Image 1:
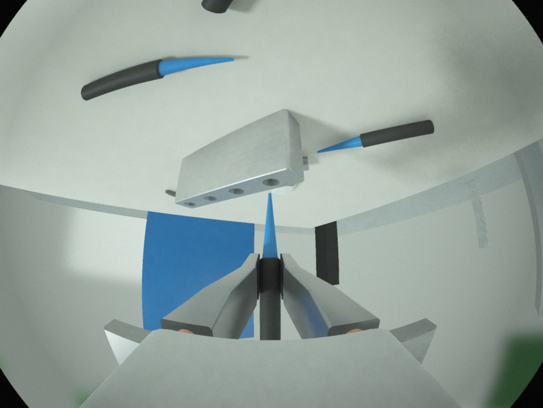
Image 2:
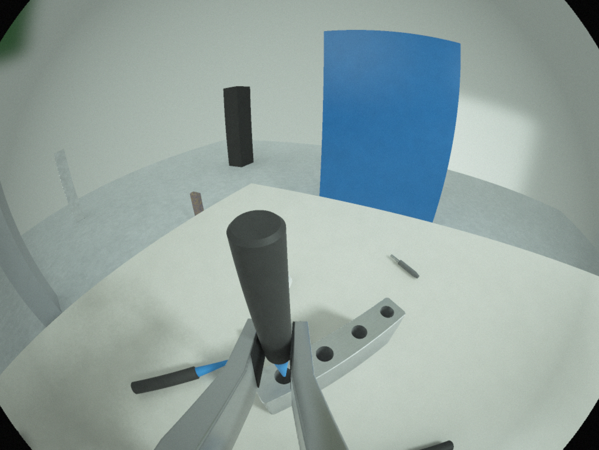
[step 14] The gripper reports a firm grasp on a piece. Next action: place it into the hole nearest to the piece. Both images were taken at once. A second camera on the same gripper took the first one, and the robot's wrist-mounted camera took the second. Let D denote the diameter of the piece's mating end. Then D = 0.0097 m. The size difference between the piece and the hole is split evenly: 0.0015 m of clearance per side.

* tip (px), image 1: (269, 193)
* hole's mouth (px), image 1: (271, 182)
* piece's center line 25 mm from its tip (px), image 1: (269, 229)
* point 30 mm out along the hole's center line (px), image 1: (271, 224)
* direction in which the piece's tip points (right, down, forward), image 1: [0.00, -0.93, 0.37]
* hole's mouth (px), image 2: (283, 375)
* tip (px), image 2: (284, 375)
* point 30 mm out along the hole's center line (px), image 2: (281, 359)
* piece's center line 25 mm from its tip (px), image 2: (281, 364)
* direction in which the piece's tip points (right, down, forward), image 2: [0.00, 0.81, 0.58]
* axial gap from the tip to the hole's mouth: 9.2 mm
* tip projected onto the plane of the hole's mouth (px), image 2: (284, 379)
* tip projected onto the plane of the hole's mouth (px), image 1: (269, 180)
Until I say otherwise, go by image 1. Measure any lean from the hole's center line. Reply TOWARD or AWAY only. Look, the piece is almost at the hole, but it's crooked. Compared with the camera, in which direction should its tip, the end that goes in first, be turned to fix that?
TOWARD
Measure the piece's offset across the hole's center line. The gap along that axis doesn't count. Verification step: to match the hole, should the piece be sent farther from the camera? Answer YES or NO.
YES
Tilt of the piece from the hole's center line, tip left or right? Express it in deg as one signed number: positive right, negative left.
0
